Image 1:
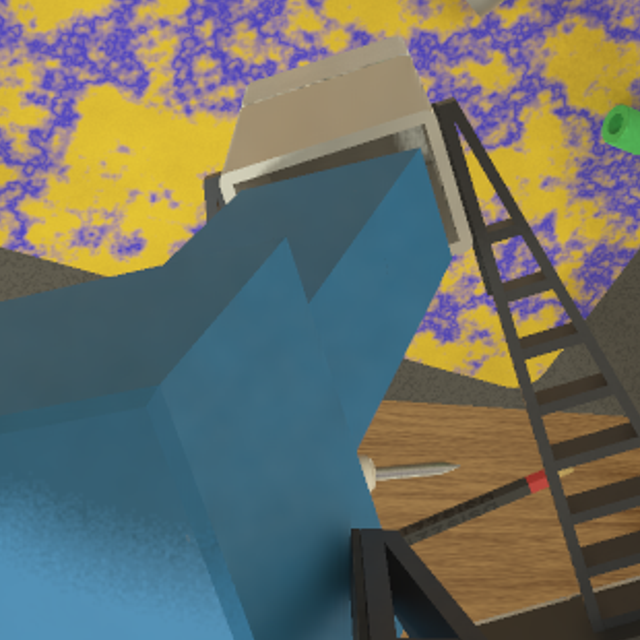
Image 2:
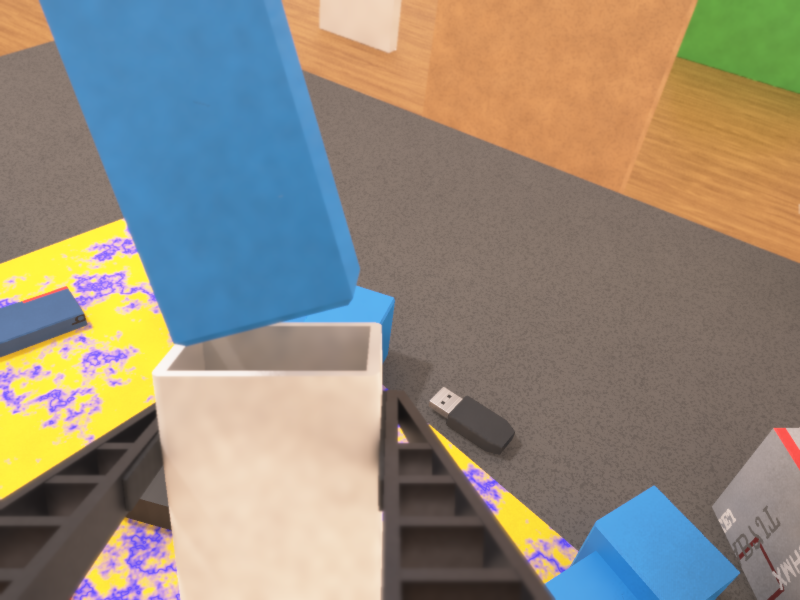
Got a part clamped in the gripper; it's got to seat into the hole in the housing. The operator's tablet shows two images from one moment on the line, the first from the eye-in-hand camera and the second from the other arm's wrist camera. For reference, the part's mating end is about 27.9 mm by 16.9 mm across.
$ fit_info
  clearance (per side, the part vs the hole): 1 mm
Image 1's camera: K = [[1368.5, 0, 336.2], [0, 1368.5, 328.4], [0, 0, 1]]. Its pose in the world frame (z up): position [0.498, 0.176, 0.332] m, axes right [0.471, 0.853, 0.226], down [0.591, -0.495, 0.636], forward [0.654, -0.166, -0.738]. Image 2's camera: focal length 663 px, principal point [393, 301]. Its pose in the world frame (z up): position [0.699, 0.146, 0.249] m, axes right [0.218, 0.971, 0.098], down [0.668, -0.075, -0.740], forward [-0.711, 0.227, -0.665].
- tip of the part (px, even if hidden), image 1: [347, 221]
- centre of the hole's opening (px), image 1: [347, 213]
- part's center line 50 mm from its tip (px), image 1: [243, 359]
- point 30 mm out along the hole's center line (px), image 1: [351, 272]
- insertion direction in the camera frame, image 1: [-0.01, -0.34, 0.94]
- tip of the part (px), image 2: [275, 310]
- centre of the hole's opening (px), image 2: [276, 346]
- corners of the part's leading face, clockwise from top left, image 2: [212, 315], [354, 279], [348, 305], [186, 346]
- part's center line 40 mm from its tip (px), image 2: [188, 53]
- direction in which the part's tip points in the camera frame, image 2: [0.26, 0.92, 0.28]
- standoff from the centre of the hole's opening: 6.0 mm
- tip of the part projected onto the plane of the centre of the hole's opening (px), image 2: [277, 345]
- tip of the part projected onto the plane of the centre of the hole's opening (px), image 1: [346, 211]

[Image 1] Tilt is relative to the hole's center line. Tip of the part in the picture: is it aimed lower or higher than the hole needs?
higher

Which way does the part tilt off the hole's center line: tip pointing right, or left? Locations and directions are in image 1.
right

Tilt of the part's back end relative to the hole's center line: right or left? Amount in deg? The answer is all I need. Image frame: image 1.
left, 14.8°

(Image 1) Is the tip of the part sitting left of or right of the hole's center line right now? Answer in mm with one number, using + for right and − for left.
-0.1

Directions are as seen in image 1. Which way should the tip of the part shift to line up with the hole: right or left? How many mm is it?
right, 0.1 mm

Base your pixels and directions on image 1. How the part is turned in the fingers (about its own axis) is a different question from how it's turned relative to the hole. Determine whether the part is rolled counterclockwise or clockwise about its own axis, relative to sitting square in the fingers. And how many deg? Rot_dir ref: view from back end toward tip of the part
counterclockwise, 19.0°

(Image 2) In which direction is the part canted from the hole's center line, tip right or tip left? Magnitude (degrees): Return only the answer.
right, 14.6°

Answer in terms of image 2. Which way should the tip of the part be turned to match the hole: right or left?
Left
